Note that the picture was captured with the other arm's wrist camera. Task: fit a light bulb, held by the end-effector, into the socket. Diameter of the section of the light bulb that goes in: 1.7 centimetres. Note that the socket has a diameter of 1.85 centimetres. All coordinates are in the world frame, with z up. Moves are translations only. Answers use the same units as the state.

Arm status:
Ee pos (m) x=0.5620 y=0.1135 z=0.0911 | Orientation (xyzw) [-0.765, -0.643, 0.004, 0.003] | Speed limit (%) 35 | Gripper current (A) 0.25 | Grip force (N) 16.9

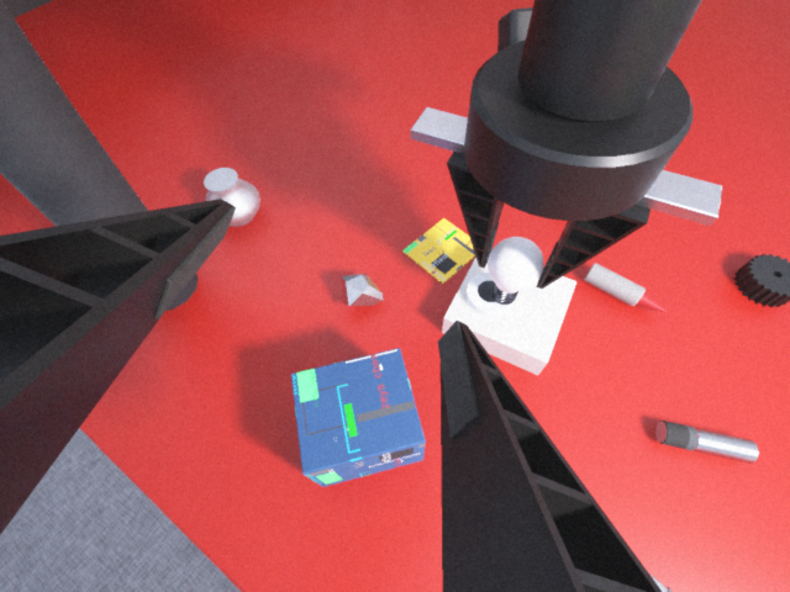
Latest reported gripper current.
0.25 A

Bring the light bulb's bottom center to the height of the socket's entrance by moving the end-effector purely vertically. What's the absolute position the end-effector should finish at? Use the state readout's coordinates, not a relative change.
x=0.5620 y=0.1135 z=0.0894
